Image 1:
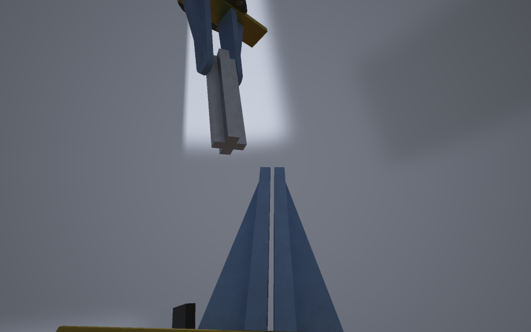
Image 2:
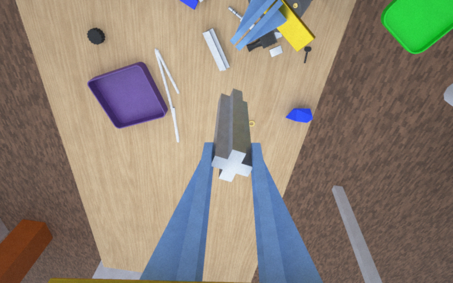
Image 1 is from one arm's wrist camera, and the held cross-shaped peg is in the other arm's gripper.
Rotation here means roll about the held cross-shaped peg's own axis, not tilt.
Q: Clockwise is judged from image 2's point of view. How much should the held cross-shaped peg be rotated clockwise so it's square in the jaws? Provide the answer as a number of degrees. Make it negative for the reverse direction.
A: -20
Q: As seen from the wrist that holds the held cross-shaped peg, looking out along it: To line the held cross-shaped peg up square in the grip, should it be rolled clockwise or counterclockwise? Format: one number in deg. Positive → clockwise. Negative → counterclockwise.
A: -20
